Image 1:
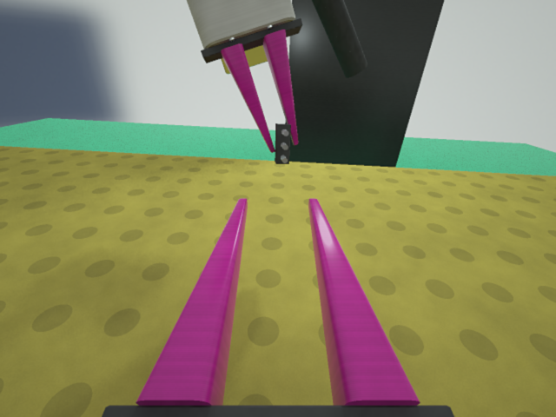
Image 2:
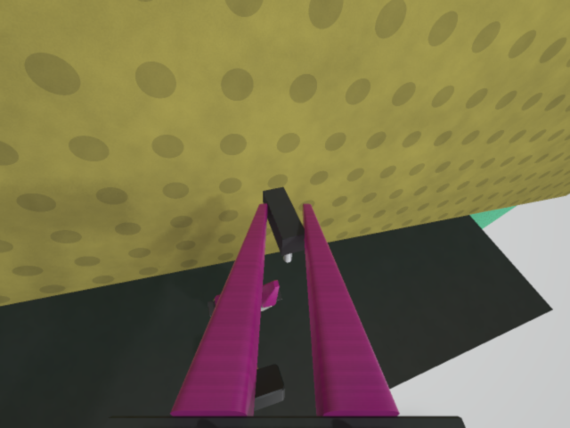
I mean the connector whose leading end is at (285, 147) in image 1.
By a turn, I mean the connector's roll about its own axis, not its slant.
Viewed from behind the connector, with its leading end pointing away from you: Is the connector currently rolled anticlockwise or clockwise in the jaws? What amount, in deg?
anticlockwise, 19°

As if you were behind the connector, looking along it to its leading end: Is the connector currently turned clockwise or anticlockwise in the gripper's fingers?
anticlockwise

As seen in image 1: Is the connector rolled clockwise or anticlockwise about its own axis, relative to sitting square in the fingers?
clockwise

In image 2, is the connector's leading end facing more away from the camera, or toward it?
away
